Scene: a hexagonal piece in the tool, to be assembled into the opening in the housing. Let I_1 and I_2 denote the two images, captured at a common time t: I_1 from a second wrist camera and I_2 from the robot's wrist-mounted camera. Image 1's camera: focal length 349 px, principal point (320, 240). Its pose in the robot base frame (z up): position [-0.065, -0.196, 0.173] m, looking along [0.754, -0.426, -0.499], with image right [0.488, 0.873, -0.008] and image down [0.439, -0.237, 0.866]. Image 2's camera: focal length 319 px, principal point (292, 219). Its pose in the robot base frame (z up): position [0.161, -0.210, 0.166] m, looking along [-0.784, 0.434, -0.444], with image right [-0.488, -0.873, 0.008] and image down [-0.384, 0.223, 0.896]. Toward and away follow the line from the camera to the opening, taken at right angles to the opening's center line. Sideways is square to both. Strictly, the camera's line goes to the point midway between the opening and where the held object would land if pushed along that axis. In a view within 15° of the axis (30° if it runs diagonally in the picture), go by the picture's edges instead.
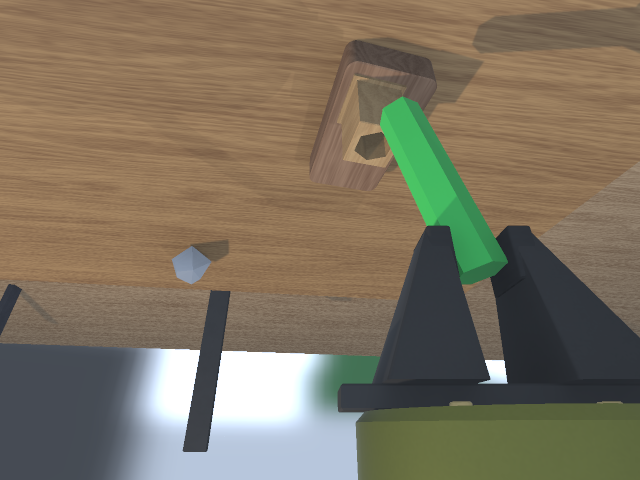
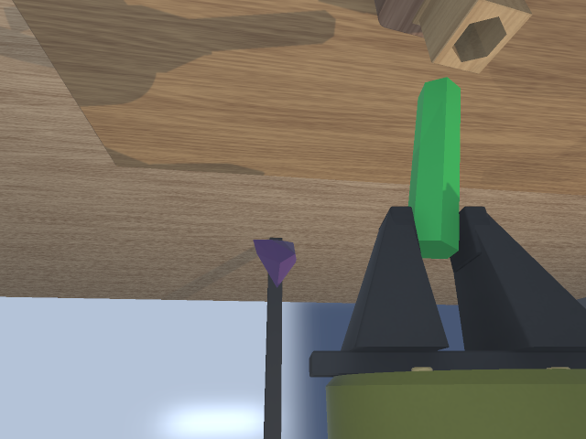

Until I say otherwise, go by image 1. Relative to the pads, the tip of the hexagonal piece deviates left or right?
left
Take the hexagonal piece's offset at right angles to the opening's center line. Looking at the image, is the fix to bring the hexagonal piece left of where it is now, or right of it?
The fix is to bring it left.
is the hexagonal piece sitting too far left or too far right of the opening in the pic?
too far right
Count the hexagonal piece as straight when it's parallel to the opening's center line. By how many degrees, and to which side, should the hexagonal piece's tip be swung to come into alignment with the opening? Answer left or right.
14 degrees, right
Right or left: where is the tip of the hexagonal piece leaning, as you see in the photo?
left
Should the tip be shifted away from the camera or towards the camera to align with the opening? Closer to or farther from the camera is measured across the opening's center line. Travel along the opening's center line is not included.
away
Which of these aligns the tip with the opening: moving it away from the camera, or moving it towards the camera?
away
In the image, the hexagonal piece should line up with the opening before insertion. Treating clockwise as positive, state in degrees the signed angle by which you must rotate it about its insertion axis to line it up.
+14°
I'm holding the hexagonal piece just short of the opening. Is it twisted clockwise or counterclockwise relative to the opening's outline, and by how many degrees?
Counterclockwise, 14 degrees.
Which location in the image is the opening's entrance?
(373, 146)
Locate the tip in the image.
(398, 114)
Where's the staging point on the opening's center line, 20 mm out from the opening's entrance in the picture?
(376, 178)
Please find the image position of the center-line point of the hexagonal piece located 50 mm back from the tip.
(446, 207)
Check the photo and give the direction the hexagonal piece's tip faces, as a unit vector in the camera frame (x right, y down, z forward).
[-0.23, -0.84, 0.49]
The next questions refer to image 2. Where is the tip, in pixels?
(438, 93)
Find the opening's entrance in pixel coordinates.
(478, 40)
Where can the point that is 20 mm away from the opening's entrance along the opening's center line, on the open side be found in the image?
(493, 76)
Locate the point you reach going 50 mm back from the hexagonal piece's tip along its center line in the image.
(433, 186)
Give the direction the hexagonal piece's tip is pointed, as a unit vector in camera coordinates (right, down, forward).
[0.23, -0.88, 0.42]
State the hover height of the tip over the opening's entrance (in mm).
3.4 mm
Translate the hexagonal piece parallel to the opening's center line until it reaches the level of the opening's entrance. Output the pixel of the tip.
(437, 87)
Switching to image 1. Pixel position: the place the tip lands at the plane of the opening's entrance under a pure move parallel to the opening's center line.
(397, 108)
